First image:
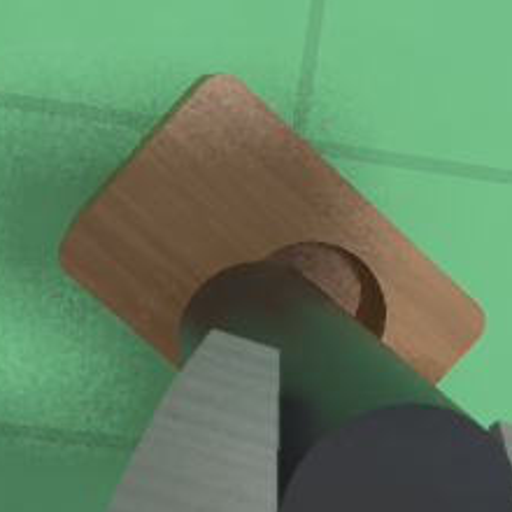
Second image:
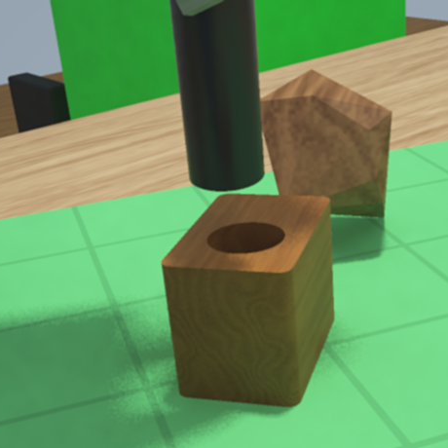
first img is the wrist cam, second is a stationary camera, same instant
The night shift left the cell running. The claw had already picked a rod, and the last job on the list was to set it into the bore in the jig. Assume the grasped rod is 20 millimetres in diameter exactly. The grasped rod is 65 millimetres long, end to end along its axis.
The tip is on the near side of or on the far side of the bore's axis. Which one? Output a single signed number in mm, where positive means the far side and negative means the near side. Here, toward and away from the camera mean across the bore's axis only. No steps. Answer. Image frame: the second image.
8
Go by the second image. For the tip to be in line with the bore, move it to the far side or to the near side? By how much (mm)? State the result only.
near side, 8 mm
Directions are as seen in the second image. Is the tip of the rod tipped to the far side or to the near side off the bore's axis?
far side
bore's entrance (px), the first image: [311, 316]
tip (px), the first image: [257, 340]
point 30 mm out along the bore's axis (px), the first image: [341, 363]
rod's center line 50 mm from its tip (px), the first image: [354, 464]
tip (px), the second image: [226, 174]
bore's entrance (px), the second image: [246, 237]
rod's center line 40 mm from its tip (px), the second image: [213, 21]
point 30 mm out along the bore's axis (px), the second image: [236, 126]
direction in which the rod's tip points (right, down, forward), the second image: [0.04, 0.84, 0.54]
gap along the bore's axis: 15 mm
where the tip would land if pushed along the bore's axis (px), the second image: [231, 227]
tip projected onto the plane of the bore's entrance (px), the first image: [248, 318]
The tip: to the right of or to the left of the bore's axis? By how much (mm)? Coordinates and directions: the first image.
left, 9 mm
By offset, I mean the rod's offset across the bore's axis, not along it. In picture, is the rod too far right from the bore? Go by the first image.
No
